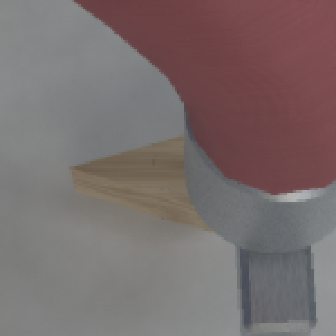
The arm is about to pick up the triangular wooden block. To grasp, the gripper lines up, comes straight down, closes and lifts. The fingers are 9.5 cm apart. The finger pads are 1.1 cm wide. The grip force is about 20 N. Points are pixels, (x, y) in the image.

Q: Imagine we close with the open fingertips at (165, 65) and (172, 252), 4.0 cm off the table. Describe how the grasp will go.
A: A finger catches its edge, and pushes it aside.
